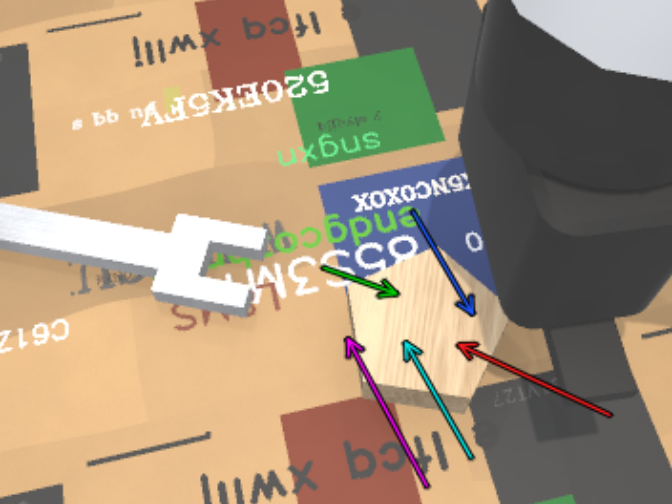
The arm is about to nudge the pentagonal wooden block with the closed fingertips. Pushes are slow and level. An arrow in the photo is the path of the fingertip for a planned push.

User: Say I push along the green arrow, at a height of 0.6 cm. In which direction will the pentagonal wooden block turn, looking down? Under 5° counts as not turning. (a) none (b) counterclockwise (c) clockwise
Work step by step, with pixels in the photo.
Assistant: The push goes from (323, 267) to (395, 293).
In the photo, it goes mostly right.
The center of mass is at (424, 332).
The push's line passes above the center of mass.
Pushing right, above the center of mass, turns it clockwise.
Answer: c
